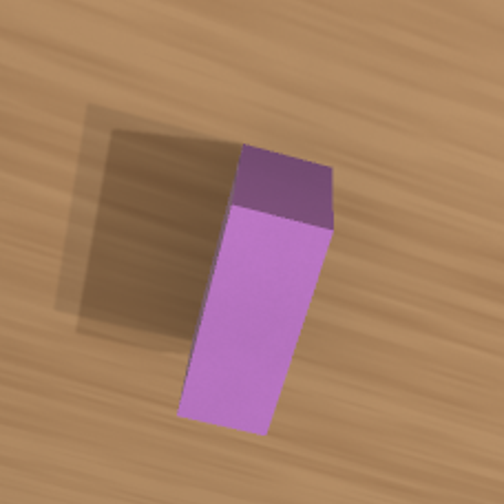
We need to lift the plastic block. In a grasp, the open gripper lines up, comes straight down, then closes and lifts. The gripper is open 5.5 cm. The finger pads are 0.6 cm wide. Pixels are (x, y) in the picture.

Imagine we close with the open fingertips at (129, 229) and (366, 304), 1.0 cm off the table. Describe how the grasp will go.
It's held firmly, and lifts cleanly.
